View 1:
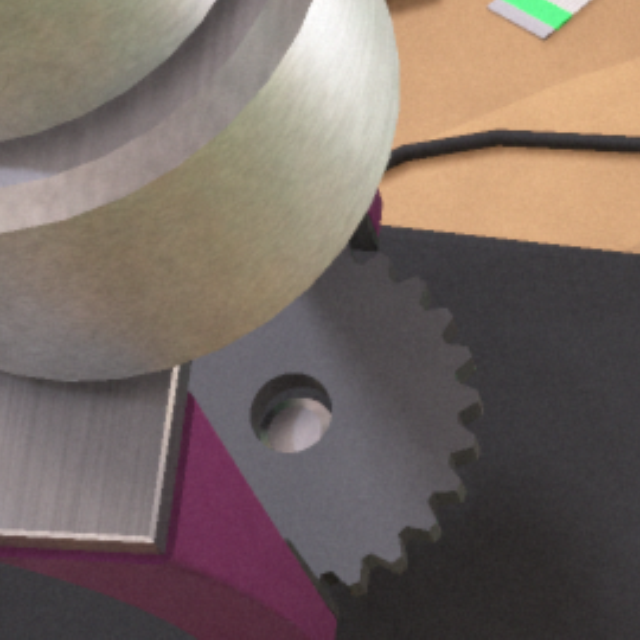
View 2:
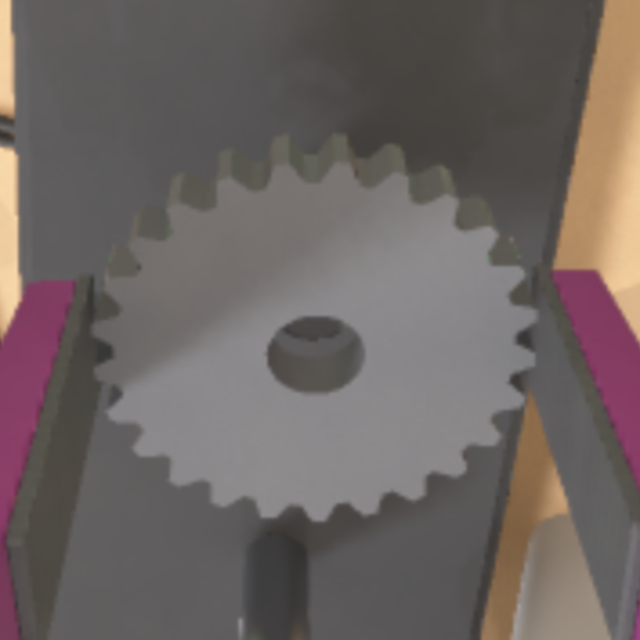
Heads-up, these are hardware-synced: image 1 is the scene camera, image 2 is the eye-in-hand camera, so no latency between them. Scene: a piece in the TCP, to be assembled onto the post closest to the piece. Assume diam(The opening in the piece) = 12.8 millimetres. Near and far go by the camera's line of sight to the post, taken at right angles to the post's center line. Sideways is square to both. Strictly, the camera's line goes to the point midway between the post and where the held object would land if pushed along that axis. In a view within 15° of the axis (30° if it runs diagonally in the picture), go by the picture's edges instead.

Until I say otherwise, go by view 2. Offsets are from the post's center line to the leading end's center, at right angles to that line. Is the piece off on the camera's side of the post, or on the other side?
the camera's side
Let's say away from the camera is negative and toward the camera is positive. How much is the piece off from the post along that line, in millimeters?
+1 mm
